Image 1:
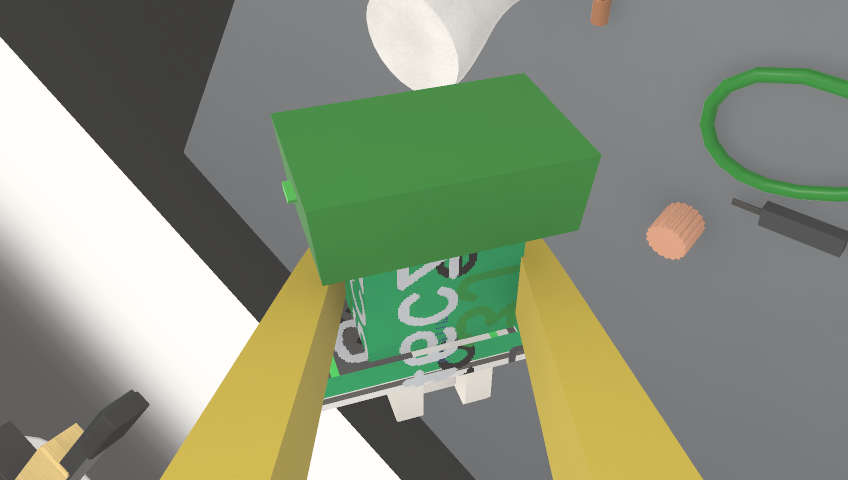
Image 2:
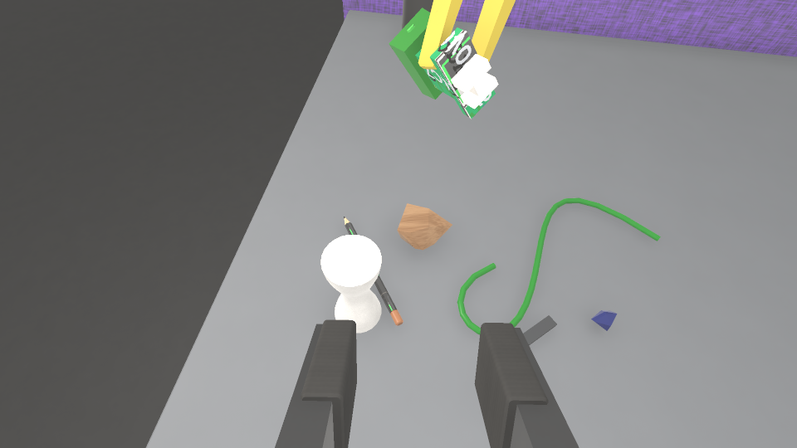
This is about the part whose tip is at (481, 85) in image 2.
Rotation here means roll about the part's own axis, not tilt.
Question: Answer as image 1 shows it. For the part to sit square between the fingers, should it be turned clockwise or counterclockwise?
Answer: Clockwise

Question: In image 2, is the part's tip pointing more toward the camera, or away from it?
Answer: Toward

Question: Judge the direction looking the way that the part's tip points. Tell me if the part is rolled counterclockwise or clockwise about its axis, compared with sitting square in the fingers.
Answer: Counterclockwise

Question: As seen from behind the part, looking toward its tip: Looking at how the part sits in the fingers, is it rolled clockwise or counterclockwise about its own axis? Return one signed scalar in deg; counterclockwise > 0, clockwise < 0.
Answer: 18

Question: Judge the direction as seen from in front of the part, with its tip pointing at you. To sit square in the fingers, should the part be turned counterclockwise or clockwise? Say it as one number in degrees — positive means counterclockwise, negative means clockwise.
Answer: 18
